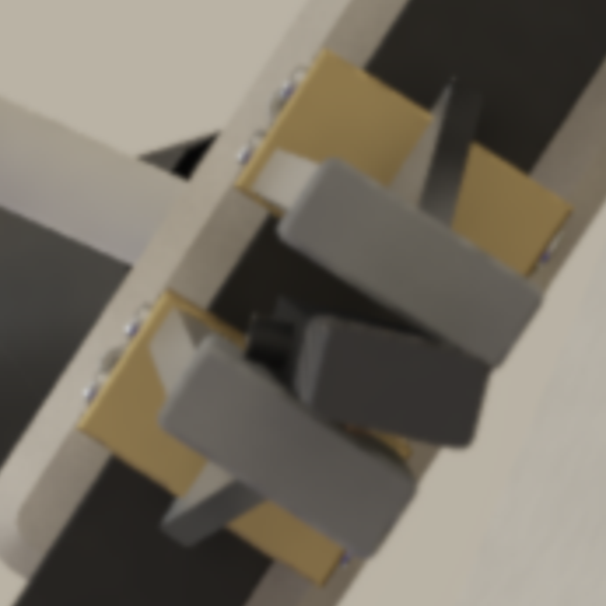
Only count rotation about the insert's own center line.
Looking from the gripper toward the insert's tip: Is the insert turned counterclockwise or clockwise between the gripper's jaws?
Clockwise
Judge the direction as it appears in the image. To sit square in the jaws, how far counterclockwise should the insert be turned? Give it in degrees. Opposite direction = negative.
-20
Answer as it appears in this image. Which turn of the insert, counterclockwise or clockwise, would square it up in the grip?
Clockwise
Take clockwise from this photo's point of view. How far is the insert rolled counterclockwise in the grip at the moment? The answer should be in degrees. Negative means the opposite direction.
+20
